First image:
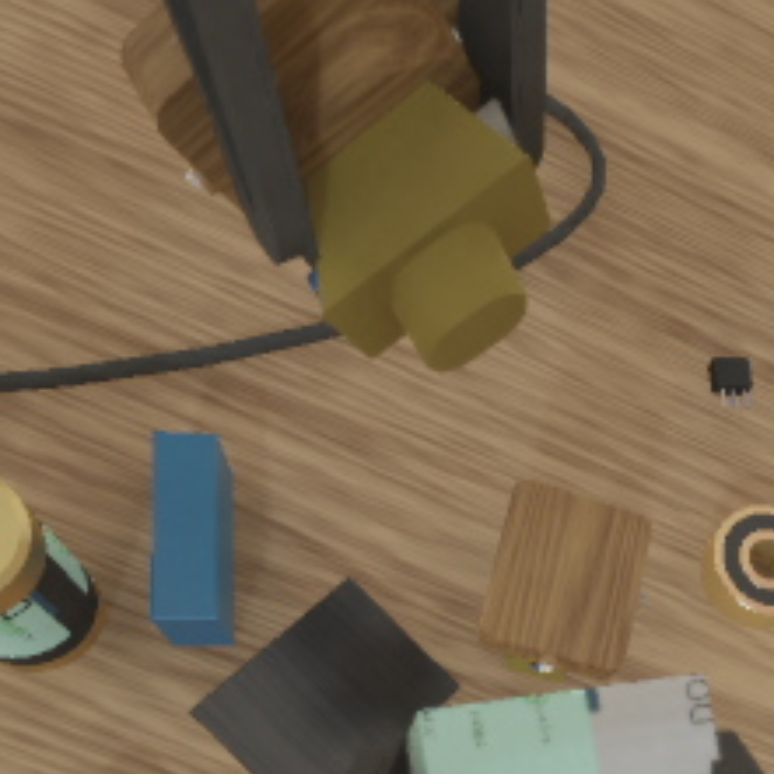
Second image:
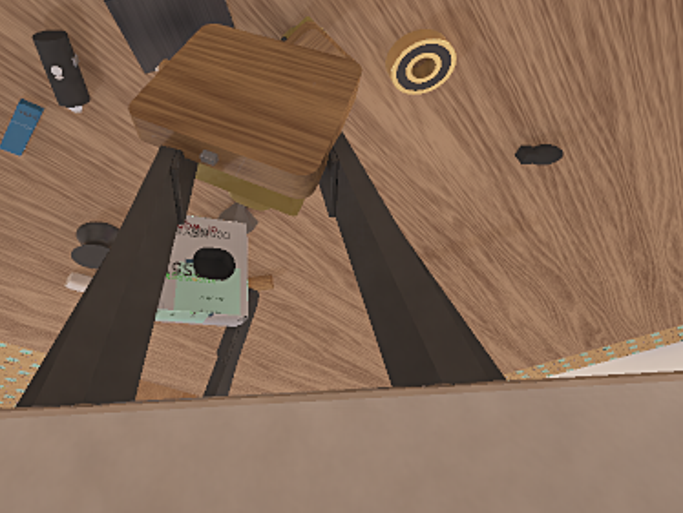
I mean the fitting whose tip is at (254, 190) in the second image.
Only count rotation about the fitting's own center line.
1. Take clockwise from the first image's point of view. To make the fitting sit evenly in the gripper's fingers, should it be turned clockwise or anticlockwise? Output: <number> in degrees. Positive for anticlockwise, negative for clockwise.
-27
